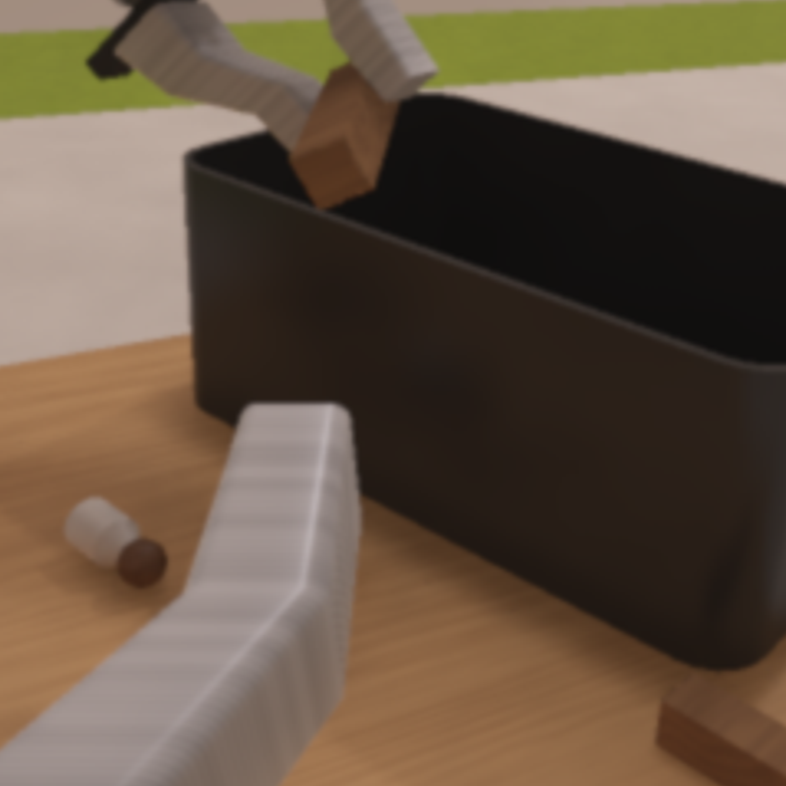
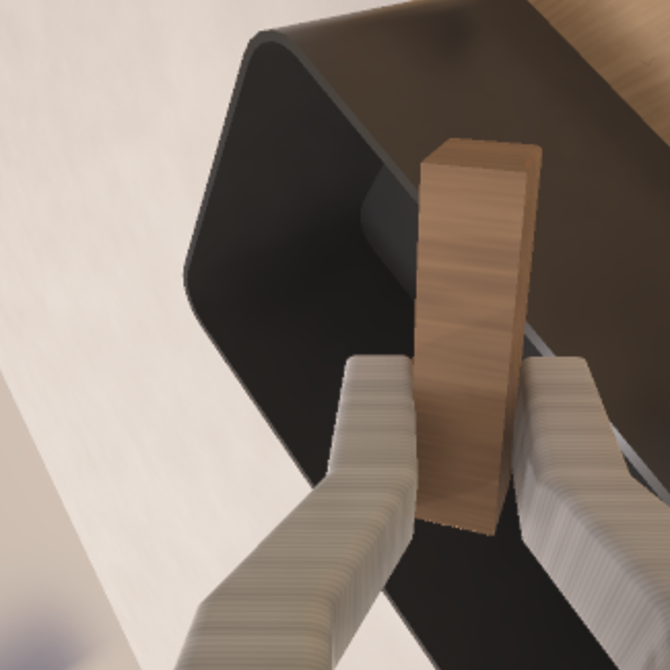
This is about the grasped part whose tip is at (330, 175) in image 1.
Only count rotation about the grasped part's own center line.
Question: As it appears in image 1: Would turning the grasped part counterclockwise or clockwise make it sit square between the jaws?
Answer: Counterclockwise
